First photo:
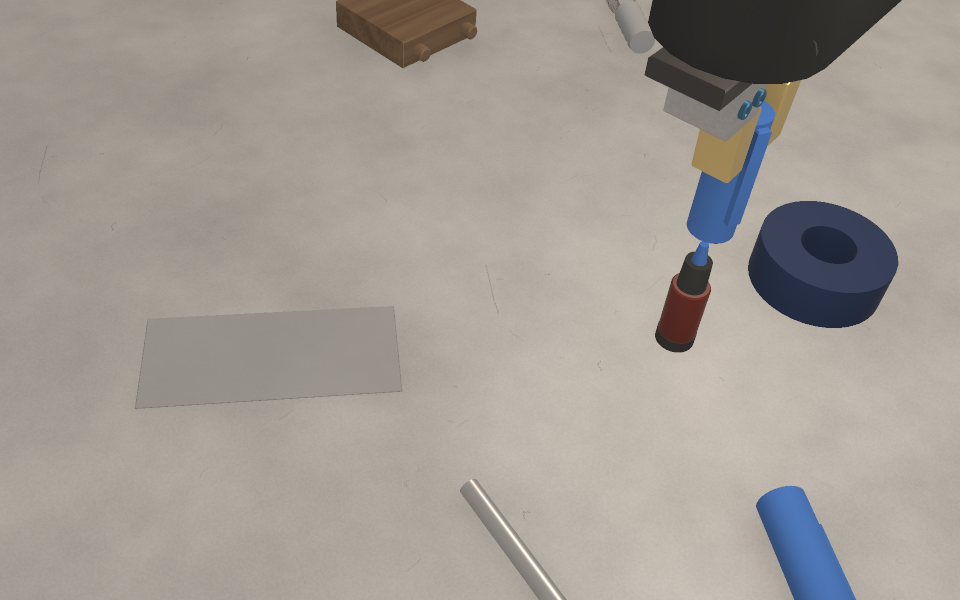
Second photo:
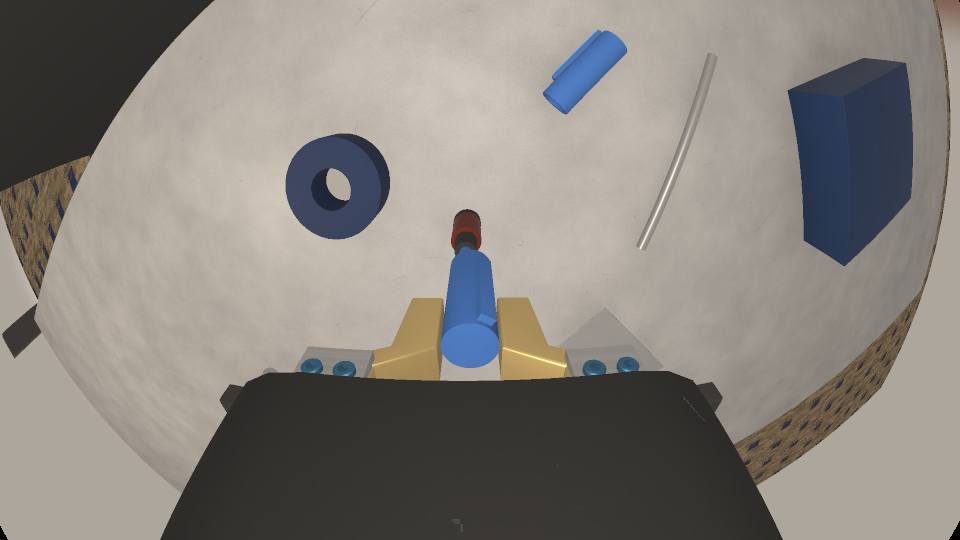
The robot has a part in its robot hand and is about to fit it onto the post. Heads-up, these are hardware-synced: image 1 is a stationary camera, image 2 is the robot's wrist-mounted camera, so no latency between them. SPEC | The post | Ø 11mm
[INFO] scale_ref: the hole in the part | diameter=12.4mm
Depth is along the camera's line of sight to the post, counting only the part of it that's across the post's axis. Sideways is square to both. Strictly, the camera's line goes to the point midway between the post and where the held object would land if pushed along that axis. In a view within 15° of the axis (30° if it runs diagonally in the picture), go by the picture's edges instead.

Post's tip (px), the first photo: (704, 244)
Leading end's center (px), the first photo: (710, 228)
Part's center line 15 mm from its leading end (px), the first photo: (721, 194)
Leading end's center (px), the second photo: (471, 268)
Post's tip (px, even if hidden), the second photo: (465, 259)
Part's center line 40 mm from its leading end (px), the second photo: (470, 329)
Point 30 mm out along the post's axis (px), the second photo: (463, 297)
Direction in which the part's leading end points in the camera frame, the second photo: [-0.01, -0.43, 0.90]
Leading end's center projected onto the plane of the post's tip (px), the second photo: (471, 257)
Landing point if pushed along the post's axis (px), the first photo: (703, 249)

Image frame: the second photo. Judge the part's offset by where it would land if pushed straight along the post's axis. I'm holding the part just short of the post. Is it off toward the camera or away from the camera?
It's off toward the camera.

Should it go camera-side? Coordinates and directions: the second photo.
No.

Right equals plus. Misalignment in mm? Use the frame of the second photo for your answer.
2.5 mm

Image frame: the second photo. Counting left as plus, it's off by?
-2.5 mm
